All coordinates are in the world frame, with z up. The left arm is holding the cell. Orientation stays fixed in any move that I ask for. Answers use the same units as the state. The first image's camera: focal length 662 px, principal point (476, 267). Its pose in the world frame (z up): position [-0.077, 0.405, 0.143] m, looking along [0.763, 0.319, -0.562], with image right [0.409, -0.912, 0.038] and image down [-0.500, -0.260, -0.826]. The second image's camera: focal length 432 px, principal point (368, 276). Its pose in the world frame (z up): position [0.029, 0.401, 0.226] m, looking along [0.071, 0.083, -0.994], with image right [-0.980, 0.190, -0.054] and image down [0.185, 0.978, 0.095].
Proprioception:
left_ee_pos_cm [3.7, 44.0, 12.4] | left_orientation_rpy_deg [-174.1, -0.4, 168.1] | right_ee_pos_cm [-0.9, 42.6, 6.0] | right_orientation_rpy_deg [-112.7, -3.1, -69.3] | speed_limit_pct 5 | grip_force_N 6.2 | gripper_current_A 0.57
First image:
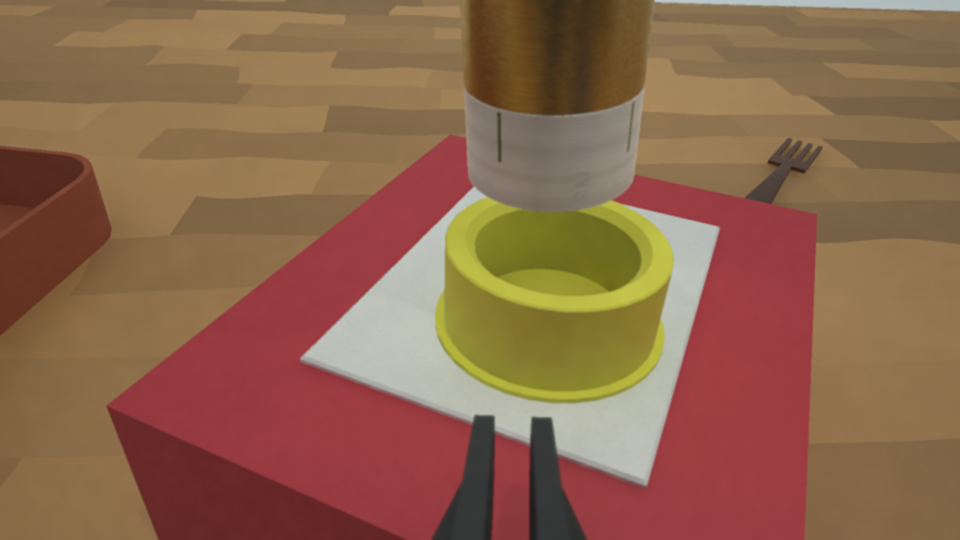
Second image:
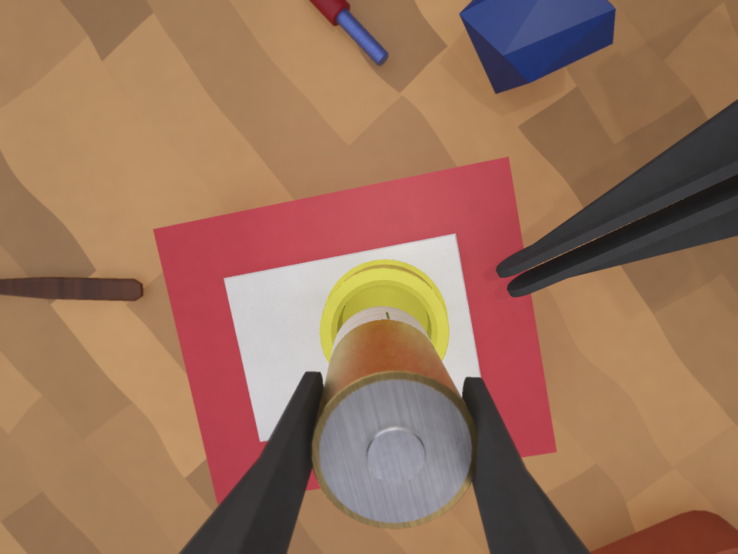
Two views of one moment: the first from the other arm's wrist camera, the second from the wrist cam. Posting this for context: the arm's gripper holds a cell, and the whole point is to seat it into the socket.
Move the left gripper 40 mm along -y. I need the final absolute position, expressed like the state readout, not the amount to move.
[3.7, 40.0, 12.4]
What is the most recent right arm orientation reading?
[-112.7, -3.1, -69.3]
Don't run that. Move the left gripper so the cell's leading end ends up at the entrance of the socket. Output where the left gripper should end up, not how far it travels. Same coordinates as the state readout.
[3.6, 43.6, 10.9]
